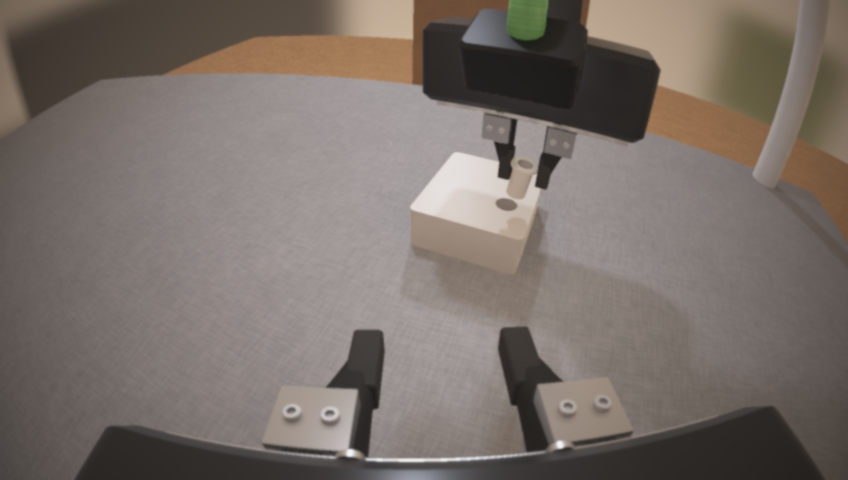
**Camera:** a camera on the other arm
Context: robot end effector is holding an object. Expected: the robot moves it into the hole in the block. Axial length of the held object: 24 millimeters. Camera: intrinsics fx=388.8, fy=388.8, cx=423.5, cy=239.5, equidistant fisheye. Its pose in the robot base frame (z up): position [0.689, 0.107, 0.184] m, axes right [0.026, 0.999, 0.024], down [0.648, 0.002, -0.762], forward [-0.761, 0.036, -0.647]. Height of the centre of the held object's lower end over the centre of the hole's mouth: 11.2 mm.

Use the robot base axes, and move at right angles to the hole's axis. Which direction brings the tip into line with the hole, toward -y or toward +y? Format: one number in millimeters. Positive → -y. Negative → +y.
4
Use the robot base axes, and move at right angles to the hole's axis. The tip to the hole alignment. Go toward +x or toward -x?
-x
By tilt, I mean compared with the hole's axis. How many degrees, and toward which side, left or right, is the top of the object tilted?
6 degrees, right
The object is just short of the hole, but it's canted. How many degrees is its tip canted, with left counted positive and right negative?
+6°
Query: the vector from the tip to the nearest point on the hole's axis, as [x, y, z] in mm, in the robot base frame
[-2.3, -4.4, 0.0]
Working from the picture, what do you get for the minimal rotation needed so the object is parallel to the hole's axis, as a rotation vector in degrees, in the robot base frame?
[5, -6, 0]
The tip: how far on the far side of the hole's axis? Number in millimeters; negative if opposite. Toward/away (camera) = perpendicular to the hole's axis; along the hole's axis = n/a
-1
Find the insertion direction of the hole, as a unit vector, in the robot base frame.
[0.00, 0.00, -1.00]
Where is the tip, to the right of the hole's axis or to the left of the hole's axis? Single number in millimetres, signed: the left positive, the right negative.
-5
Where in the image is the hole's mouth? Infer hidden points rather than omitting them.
(506, 204)
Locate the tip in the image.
(515, 193)
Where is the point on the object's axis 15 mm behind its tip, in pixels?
(521, 175)
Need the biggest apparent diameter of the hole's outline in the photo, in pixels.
22
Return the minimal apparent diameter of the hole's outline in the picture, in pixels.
12
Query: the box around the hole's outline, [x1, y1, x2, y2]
[495, 198, 517, 211]
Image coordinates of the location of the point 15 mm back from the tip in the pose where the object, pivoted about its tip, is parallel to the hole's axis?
(519, 174)
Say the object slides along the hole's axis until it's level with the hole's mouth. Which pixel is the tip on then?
(513, 206)
